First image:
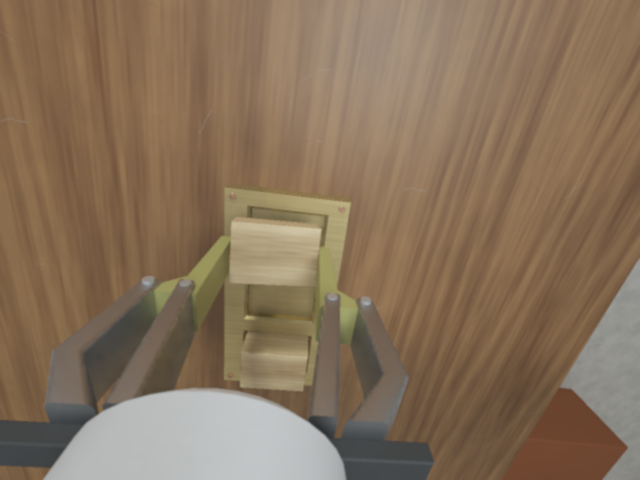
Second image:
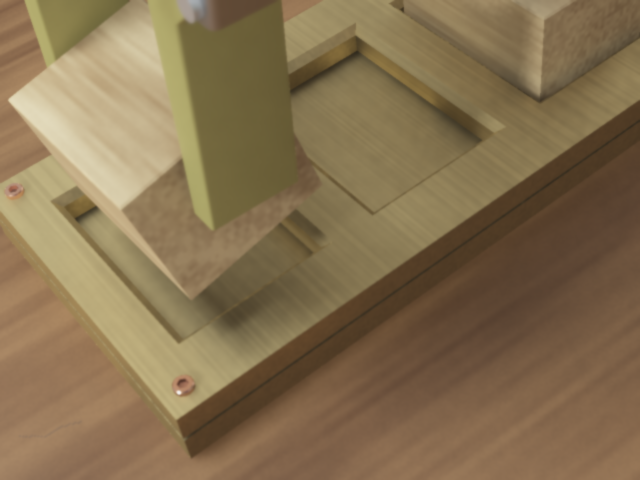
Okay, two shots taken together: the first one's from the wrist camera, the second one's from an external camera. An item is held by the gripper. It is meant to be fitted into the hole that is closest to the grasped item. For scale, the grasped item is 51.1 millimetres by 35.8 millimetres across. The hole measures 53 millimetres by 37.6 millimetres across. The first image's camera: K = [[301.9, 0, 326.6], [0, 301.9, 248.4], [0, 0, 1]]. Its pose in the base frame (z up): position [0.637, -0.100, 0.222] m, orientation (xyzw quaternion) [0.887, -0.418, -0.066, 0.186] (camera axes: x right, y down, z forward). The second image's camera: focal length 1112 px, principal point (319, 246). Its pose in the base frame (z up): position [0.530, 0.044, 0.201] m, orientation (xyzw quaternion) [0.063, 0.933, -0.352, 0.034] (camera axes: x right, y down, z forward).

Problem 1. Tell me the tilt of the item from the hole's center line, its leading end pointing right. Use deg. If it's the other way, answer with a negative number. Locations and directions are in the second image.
14
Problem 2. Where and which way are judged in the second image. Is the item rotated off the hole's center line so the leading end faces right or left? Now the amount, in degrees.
right, 14°
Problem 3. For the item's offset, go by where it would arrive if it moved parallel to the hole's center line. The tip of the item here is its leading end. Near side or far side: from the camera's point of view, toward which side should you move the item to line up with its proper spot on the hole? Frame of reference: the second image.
Far side
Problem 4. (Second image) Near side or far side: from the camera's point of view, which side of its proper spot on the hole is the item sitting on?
Near side
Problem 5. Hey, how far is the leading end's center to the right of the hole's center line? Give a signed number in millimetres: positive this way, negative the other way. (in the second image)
4
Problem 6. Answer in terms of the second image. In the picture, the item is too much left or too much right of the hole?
Too much right
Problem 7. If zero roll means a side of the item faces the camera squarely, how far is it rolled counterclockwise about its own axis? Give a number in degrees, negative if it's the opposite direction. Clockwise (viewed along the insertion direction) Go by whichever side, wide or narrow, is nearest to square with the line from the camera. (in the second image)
10
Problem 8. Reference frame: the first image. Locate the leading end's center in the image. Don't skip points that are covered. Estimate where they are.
(274, 246)
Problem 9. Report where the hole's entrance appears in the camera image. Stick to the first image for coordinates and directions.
(286, 237)
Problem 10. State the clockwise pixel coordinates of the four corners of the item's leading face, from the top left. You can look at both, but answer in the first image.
(237, 217), (313, 224), (308, 273), (234, 269)
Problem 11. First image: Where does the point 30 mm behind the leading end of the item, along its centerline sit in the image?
(275, 255)
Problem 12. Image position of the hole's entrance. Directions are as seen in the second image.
(186, 220)
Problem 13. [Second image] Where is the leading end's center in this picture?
(194, 187)
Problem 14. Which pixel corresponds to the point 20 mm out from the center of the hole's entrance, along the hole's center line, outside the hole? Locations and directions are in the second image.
(168, 159)
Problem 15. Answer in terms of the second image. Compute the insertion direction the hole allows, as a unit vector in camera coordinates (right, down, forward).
[0.11, 0.65, 0.75]
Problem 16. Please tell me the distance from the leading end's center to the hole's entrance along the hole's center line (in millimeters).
15 mm
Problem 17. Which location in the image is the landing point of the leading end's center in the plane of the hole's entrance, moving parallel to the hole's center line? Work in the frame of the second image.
(207, 232)
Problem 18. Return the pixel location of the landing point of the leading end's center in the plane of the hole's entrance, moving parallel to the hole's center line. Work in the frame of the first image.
(277, 238)
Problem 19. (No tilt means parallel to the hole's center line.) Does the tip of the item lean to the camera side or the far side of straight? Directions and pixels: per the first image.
It leans to the far side, by 14°.
